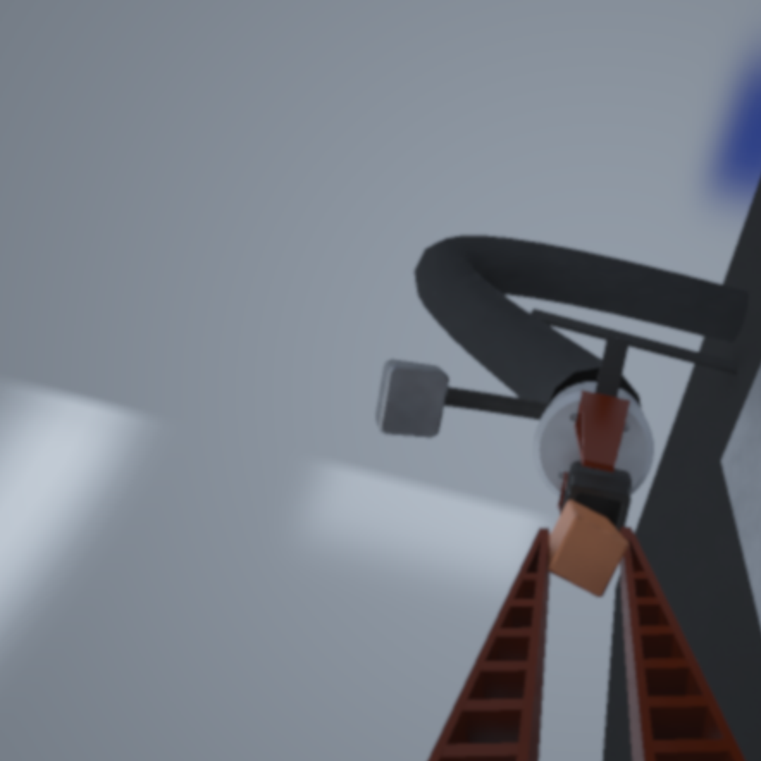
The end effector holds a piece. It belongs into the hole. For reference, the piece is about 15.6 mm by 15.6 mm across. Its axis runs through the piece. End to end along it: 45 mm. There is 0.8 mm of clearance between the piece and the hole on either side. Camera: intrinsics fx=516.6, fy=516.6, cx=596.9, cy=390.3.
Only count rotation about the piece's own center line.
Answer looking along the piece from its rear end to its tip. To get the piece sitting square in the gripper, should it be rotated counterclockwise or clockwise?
Counterclockwise

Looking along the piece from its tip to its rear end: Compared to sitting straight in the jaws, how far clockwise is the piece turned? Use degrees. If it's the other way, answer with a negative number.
-28

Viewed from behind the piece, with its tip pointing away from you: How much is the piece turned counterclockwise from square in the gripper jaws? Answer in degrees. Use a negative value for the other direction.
-28
